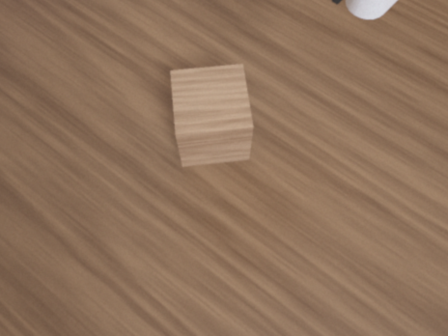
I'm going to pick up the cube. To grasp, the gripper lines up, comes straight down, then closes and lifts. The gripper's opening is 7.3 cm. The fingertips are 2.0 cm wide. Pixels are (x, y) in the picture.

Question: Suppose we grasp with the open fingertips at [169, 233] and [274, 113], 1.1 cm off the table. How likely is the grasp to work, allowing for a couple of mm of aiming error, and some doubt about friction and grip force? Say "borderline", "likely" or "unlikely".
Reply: unlikely
